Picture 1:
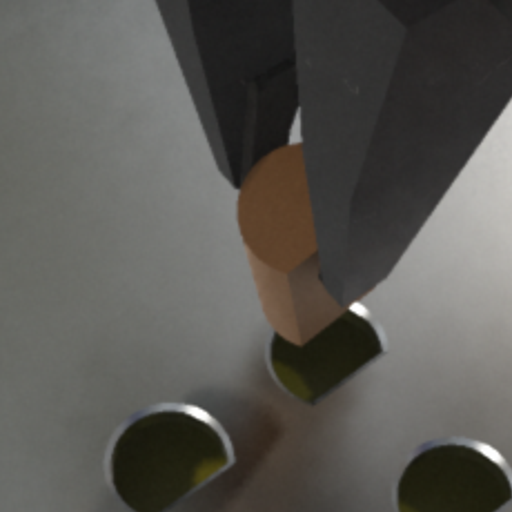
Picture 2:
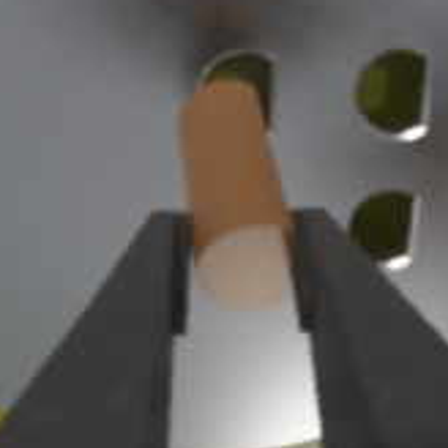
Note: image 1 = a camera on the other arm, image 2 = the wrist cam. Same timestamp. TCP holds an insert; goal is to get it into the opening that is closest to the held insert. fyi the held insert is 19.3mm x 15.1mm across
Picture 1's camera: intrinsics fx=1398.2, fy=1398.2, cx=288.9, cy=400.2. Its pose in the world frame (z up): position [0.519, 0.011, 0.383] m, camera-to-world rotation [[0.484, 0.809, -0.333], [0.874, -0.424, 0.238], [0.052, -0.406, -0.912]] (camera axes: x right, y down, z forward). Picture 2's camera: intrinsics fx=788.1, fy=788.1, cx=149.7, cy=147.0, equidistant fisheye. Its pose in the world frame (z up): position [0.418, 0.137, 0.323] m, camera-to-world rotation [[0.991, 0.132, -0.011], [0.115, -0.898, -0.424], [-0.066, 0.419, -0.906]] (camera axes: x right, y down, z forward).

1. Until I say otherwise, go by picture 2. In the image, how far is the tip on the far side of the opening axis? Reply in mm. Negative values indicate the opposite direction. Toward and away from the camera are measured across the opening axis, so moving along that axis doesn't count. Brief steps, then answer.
Picture 2: tip at (225, 121), opening at (245, 97)
Picture 1: tip at (318, 291), opening at (327, 350)
Let g be the gap along the axis, d the offset away from picture 2's camera, and s the offset to the right in picture 2
s ≈ -4.6 mm
In picture 2 it looks 4.2 mm out along the axis: 0.36 g + 0.93 d + 0.03 s = 4.2
In picture 1 it looks 9.4 mm out along the axis: 0.44 g - 0.71 d - 0.55 s = 9.4
Solving: g = 14.2 mm, d = -0.8 mm
=> -0.8
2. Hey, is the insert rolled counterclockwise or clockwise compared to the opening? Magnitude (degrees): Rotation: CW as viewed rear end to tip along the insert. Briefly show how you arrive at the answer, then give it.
Across its tip, its midline runs from (187, 124) to (263, 118)
Matched to the opening, that would run from (187, 124) to (263, 118)
So it's rolled about 0°
=> 0°
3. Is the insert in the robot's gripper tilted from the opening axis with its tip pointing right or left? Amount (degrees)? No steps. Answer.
5° left
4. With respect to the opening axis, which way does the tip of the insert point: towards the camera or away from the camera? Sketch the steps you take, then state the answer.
If it were straight, the insert would be seen about 23° from end-on
It's seen about 36° from end-on
Its rear end leans 36 - 23 = 13° away from the camera, so its tip points towards the camera
=> Towards
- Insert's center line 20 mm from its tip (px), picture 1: (313, 254)
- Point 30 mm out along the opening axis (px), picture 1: (341, 265)
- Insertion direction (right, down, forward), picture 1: [-0.05, 0.41, 0.91]
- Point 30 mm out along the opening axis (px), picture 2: (253, 158)
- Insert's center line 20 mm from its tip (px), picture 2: (239, 186)
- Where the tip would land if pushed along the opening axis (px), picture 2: (224, 95)
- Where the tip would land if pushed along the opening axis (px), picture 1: (312, 330)
